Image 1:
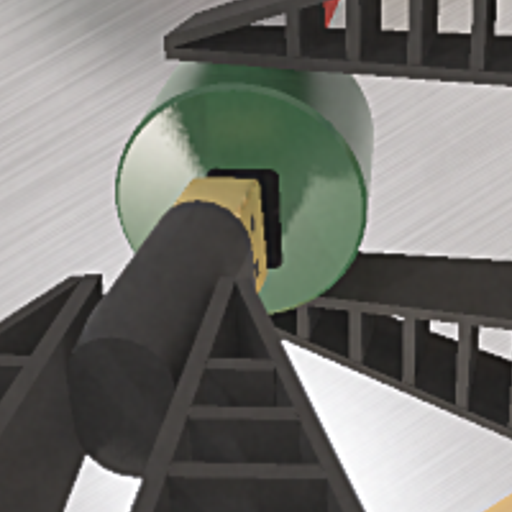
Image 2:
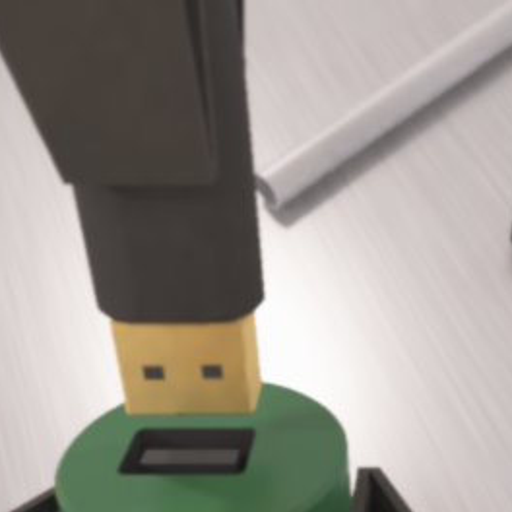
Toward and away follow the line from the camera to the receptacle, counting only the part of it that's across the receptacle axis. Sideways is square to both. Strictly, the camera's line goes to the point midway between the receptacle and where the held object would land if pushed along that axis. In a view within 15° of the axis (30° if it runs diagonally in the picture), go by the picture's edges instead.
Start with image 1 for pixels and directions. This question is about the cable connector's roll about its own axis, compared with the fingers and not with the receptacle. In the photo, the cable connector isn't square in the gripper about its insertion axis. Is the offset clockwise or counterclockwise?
Counterclockwise
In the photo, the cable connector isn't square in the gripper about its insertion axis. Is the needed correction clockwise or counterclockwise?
Clockwise
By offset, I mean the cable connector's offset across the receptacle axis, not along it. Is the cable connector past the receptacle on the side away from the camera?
No
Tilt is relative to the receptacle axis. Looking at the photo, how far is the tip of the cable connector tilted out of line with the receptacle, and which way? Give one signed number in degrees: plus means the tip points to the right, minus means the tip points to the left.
5.0°
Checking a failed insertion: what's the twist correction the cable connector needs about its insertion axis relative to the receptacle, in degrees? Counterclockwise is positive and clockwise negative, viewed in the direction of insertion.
-2.3°
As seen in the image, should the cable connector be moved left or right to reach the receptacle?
Right
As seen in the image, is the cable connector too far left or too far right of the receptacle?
Too far left
